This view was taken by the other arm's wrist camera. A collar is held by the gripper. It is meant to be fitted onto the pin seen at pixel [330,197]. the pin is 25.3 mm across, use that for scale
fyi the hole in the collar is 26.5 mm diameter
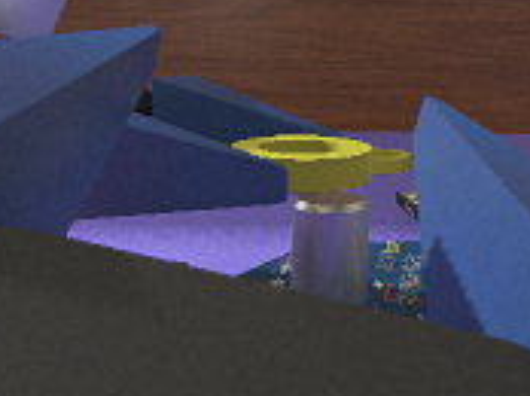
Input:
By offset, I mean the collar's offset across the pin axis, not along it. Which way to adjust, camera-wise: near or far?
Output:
Far.
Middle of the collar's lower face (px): (300, 177)
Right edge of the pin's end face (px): (362, 198)
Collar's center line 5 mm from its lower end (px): (300, 161)
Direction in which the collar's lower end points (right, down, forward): [-0.02, 1.00, 0.02]
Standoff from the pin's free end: 11.3 mm
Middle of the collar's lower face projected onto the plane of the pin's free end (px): (299, 214)
